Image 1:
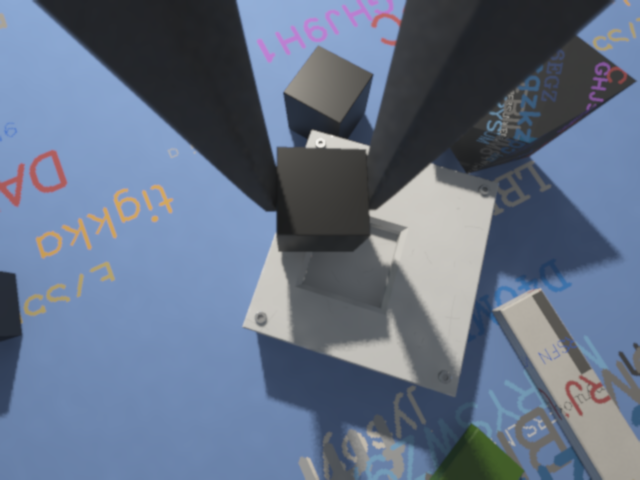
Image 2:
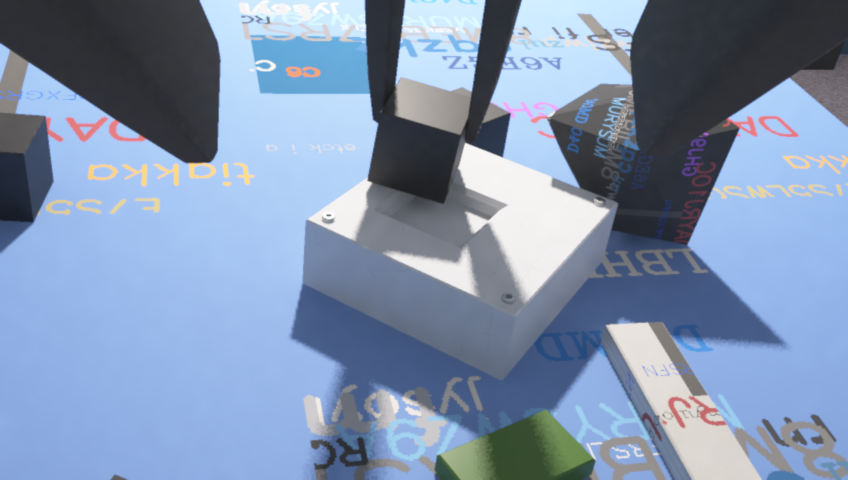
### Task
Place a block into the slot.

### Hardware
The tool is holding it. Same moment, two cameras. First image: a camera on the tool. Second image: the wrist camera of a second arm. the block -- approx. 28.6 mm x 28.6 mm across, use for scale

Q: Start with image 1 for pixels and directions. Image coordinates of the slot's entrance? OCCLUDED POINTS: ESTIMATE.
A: (352, 256)

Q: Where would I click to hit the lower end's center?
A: (315, 216)

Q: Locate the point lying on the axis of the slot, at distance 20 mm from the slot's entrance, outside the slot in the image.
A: (358, 244)

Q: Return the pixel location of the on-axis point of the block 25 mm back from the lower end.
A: (321, 194)

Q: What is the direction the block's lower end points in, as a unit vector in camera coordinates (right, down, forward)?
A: [-0.09, 0.21, 0.97]

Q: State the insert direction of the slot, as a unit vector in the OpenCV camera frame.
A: [0.00, 0.23, 0.97]

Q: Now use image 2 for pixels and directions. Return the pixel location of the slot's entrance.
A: (442, 207)

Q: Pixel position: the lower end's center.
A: (414, 173)

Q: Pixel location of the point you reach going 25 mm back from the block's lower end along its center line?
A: (427, 114)

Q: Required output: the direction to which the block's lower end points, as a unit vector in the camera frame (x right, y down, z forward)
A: [-0.19, 0.78, 0.60]

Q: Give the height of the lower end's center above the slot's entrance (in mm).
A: 1.8 mm

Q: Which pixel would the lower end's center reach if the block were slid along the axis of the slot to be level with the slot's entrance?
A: (414, 177)

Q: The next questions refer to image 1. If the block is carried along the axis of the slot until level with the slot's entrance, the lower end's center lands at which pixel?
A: (315, 217)

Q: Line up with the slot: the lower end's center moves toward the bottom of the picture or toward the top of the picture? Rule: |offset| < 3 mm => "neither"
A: down

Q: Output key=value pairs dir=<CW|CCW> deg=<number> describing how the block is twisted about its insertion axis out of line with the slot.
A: dir=CCW deg=18.4

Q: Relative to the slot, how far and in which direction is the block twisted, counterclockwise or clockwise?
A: It's twisted 18.4° counterclockwise.

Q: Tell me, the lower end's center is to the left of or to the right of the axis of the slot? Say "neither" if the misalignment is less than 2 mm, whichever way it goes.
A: left

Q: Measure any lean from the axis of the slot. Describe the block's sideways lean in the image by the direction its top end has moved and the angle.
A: Right, 5.1°

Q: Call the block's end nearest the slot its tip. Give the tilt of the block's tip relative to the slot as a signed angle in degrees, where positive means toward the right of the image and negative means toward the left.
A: -5.1°

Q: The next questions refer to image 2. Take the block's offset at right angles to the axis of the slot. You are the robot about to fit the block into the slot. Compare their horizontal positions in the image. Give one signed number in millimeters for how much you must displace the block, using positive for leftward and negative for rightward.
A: -11.5 mm
